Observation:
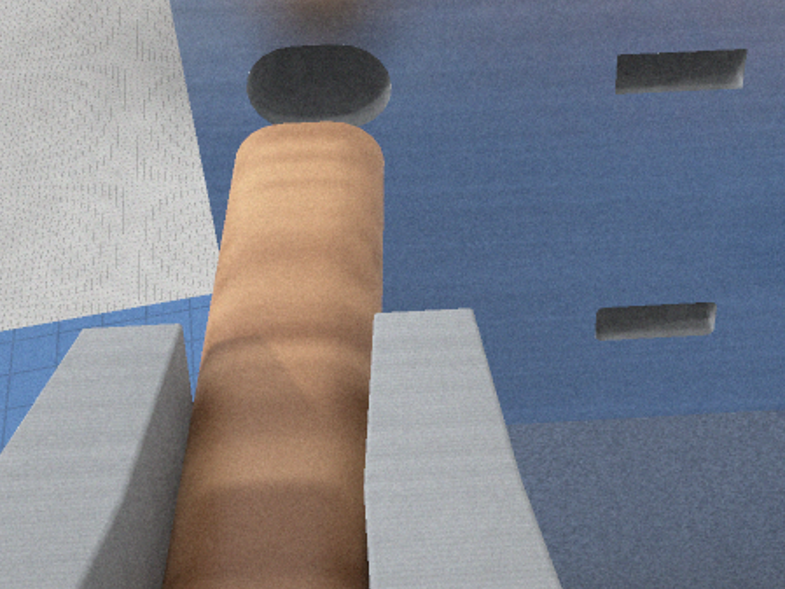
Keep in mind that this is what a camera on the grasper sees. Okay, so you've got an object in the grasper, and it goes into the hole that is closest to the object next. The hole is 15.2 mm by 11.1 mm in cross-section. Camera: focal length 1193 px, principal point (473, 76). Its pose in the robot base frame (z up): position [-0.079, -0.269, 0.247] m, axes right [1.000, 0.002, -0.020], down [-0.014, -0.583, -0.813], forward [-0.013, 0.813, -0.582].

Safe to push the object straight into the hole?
Yes. It's lined up and straight, so push it straight in.
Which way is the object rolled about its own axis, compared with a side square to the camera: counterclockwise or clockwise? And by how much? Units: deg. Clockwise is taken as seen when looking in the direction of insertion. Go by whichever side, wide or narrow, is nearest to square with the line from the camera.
Counterclockwise, 10°
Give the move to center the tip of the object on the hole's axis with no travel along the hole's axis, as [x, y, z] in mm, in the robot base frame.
[0.2, 0.0, -0.2]
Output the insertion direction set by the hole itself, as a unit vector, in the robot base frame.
[-0.05, 1.00, 0.00]
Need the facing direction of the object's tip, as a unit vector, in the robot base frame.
[-0.05, 1.00, 0.00]
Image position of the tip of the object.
(310, 163)
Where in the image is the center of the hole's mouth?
(319, 88)
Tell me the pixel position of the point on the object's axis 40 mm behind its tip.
(276, 531)
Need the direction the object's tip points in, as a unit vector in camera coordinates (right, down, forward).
[-0.05, -0.58, 0.81]
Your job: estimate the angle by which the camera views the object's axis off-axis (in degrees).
40°
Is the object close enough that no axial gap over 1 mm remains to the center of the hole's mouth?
No
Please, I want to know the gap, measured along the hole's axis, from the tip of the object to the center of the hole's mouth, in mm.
12.6 mm
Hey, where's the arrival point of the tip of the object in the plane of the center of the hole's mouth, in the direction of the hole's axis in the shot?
(317, 87)
